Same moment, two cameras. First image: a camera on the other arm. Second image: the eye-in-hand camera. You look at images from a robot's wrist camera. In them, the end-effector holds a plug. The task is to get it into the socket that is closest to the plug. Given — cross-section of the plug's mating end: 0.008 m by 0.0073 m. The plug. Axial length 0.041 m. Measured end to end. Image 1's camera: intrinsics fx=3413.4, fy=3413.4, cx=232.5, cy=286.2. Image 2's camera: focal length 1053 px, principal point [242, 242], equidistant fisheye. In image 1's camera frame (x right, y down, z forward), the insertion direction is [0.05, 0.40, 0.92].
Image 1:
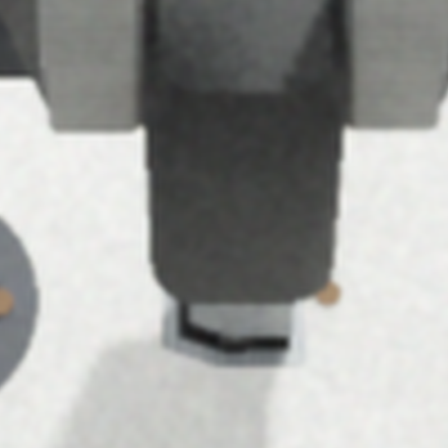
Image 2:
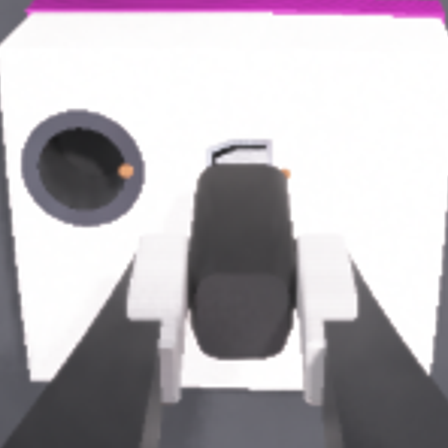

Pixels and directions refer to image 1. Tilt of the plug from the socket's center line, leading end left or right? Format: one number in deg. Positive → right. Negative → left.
-3
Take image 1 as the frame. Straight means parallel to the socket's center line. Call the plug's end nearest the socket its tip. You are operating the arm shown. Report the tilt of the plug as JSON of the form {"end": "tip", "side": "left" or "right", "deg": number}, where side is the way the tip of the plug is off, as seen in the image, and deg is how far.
{"end": "tip", "side": "left", "deg": 3}
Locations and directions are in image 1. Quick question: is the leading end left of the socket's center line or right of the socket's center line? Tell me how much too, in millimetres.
right, 1 mm
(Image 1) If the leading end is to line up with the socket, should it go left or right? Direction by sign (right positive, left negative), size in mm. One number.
-1
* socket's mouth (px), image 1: [233, 297]
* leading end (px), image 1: [240, 286]
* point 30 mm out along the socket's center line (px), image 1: [209, 109]
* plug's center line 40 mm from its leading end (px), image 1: [244, 20]
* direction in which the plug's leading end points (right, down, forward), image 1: [0.00, 0.40, 0.92]
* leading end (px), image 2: [242, 175]
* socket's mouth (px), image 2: [238, 172]
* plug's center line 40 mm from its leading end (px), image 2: [242, 311]
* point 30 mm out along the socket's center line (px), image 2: [224, 266]
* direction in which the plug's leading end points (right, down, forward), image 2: [0.00, -0.44, 0.90]
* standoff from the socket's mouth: 1 mm
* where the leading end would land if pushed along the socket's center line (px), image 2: [242, 171]
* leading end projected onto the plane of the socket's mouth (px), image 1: [241, 294]
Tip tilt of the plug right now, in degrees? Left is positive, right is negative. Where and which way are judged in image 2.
+3°
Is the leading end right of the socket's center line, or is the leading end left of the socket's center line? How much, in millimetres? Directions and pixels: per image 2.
right, 1 mm
